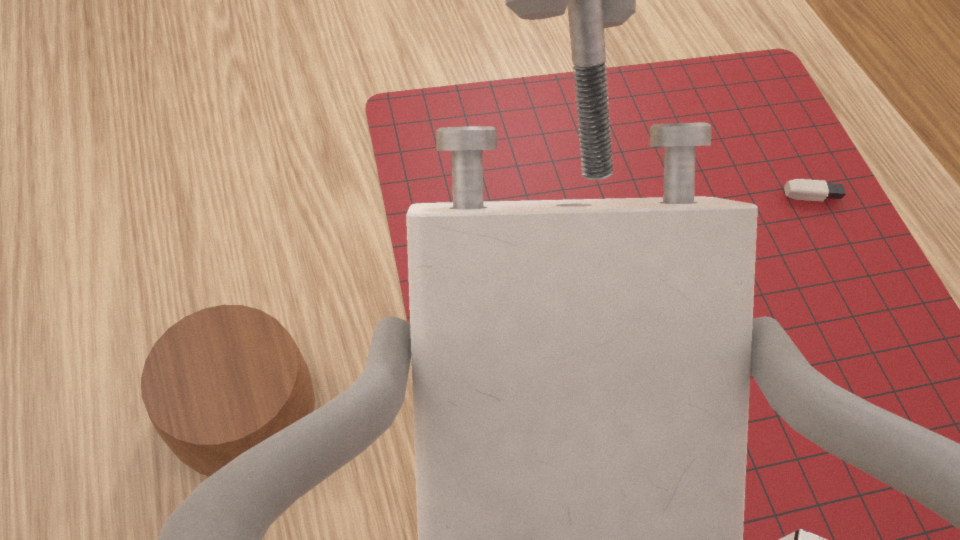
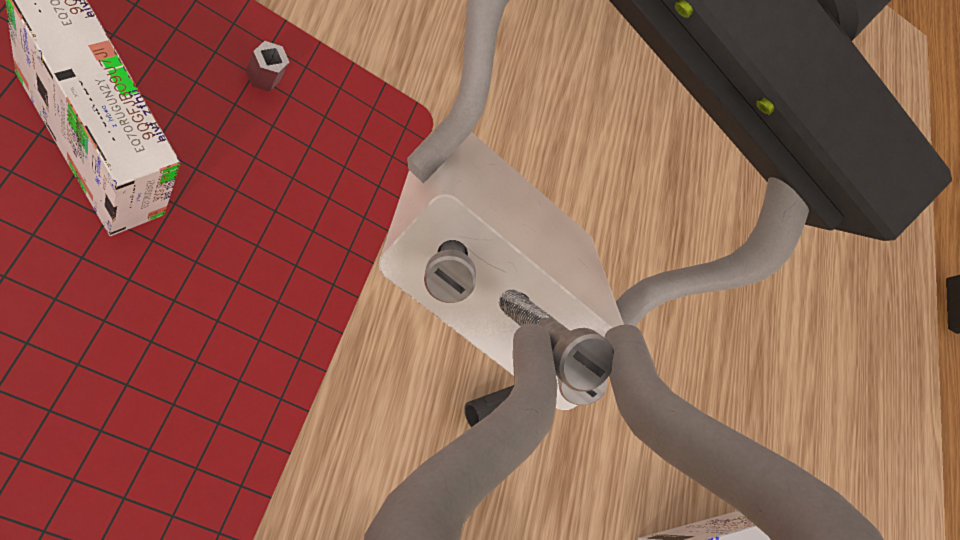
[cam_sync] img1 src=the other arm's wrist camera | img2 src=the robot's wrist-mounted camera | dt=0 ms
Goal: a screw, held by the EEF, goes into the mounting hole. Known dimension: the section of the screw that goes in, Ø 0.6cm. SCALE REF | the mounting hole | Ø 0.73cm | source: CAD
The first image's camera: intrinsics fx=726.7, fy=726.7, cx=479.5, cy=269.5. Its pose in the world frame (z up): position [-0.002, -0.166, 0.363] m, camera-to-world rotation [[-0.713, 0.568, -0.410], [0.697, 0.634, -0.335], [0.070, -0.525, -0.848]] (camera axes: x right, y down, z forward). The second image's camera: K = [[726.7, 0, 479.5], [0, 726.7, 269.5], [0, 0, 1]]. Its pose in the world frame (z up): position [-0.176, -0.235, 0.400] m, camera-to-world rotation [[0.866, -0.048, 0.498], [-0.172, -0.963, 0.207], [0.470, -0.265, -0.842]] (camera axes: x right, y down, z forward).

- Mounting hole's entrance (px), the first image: x=574, y=205
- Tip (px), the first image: x=597, y=174
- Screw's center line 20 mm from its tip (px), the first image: x=589, y=69
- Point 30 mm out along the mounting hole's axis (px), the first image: x=574, y=43
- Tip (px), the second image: x=509, y=300
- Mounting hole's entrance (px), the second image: x=516, y=305
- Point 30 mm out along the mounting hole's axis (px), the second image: x=522, y=370
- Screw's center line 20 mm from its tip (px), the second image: x=544, y=328
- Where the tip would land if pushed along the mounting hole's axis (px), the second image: x=509, y=290
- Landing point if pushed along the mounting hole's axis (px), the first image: x=597, y=205
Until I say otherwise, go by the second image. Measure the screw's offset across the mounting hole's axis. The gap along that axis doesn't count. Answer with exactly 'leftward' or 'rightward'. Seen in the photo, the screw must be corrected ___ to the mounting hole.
rightward
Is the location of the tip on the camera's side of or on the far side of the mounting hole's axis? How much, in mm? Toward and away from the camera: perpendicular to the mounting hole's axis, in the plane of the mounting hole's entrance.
Camera's side, 4.3 mm
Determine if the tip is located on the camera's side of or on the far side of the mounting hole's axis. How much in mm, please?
Camera's side, 4.3 mm
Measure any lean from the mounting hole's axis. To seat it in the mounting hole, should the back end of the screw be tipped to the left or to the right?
left
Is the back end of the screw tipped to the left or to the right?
right
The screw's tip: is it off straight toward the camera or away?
Away, by 6.9°.
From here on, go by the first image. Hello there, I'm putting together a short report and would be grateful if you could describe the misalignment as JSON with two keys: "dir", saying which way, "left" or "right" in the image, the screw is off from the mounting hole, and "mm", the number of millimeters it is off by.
{"dir": "right", "mm": 4.4}
